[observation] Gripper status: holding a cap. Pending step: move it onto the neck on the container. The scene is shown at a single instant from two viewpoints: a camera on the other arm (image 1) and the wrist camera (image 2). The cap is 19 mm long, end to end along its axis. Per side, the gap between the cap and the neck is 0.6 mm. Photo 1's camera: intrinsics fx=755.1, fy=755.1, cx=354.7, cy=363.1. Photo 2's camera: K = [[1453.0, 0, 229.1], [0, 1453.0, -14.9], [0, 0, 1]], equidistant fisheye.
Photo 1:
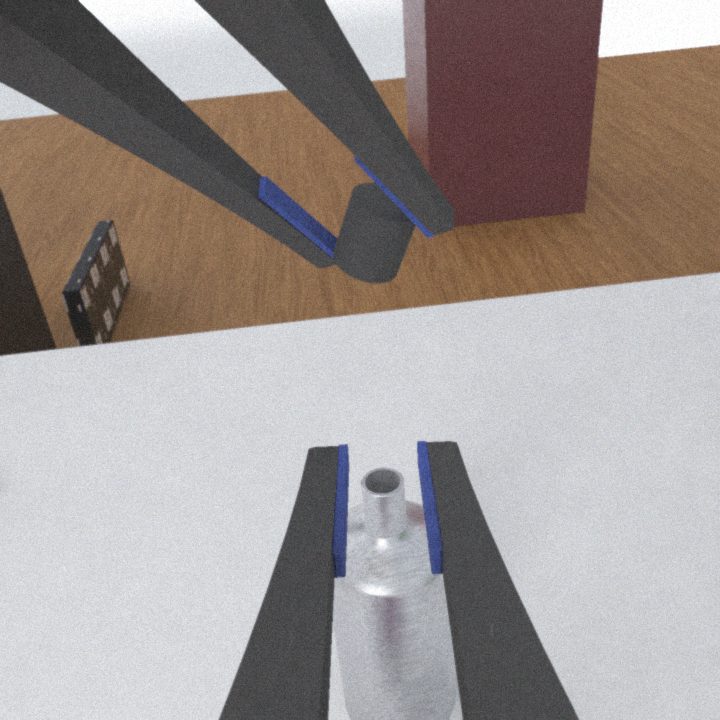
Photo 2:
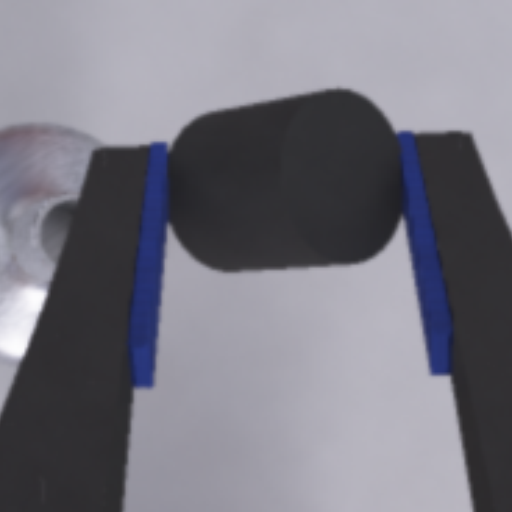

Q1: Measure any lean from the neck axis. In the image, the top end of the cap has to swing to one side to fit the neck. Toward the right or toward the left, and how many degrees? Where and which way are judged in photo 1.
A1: Toward the left, 20°
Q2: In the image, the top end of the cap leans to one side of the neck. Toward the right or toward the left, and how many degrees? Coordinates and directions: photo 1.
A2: Toward the right, 20°
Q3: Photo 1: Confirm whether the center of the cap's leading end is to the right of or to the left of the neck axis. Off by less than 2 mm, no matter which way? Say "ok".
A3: ok
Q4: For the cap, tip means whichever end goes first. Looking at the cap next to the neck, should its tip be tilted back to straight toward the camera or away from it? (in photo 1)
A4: Its tip should be tilted back toward the camera.
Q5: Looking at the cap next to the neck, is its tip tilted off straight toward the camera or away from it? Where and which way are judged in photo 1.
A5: Its tip is tilted off away from the camera.
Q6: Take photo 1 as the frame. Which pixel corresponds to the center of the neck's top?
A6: (382, 481)
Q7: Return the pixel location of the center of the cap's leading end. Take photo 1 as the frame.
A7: (365, 263)
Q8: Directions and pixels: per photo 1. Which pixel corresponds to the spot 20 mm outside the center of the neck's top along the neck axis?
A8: (378, 433)
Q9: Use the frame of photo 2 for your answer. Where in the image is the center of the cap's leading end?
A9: (225, 191)
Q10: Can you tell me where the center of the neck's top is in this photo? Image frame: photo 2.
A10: (74, 234)
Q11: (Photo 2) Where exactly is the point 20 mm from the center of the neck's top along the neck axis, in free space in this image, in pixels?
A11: (102, 226)
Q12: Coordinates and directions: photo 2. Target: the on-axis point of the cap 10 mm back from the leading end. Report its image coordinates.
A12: (285, 184)
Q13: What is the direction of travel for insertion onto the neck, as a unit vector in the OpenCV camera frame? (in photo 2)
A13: [-0.31, 0.23, 0.92]
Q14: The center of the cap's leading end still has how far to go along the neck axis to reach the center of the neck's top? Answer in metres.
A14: 0.0794 m
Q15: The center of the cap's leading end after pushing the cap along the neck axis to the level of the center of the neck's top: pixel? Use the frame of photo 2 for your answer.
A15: (75, 235)
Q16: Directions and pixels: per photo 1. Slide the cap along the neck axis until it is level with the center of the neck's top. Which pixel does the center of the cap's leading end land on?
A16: (382, 481)
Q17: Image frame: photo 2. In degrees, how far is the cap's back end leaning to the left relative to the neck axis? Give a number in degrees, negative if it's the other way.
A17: -22
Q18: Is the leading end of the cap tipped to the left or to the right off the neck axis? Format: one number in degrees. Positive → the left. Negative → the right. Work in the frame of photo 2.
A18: +22
